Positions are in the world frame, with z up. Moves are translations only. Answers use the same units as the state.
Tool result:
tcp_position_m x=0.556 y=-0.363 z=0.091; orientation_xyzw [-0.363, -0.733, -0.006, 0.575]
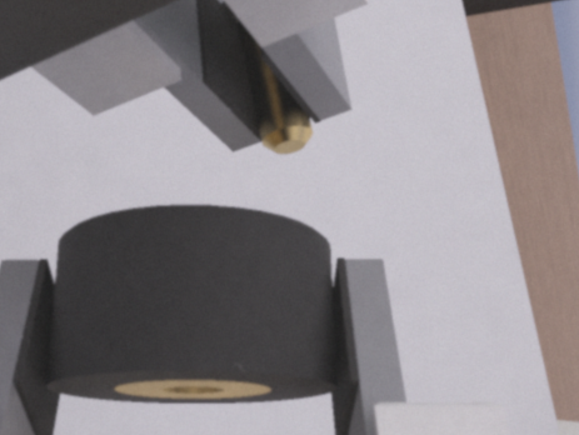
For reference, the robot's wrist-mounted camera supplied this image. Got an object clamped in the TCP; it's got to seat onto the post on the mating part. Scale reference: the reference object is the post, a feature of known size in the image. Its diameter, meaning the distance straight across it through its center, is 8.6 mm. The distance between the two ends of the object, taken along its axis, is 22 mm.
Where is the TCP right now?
x=0.556 y=-0.363 z=0.091
